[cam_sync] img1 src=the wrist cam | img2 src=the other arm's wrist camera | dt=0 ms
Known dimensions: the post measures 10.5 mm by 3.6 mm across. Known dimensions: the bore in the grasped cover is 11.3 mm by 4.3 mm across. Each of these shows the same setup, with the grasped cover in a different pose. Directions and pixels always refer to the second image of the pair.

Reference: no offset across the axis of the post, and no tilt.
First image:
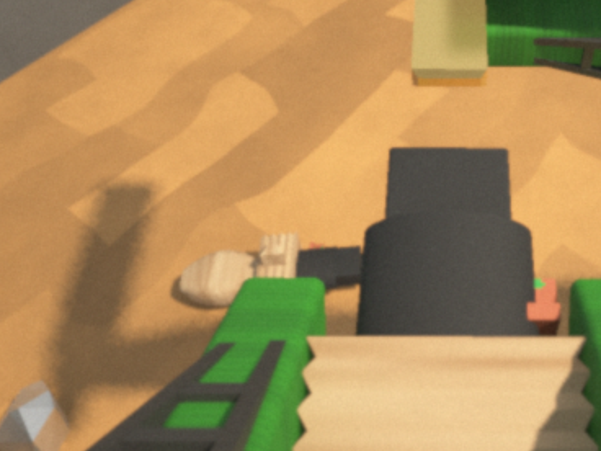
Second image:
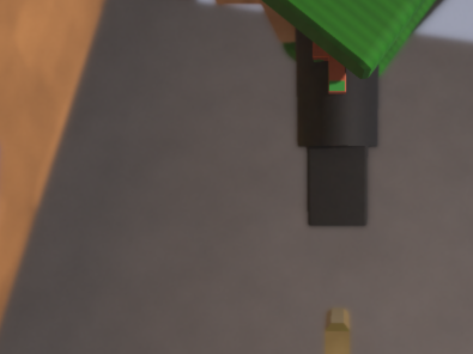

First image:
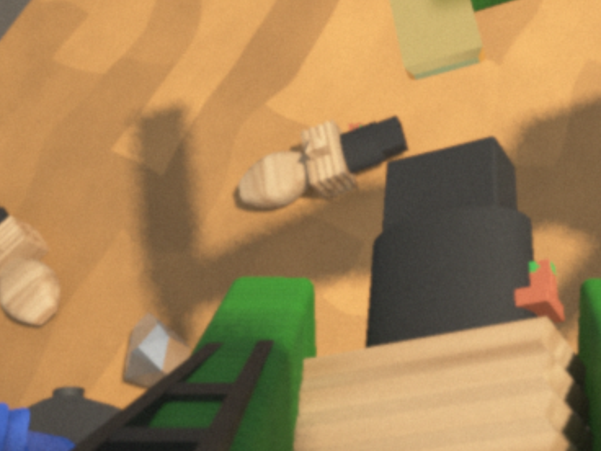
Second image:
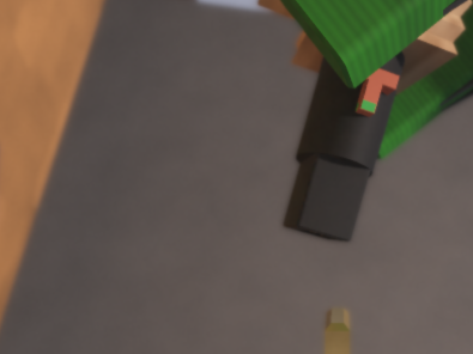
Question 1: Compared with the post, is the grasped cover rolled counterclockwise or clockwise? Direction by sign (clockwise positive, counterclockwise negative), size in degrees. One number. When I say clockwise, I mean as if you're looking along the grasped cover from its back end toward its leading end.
-12
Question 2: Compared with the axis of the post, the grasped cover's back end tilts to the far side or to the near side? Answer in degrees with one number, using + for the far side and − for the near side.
10
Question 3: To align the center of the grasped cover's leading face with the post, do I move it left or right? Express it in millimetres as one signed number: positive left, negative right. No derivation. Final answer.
-3.5
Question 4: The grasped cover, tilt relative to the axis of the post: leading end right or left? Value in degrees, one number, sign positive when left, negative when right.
16
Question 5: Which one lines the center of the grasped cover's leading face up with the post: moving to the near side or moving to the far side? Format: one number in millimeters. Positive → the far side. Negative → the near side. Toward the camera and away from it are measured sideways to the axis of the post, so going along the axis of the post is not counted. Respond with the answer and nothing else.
-2.7
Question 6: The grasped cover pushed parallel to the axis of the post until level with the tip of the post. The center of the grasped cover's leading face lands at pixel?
(314, 310)
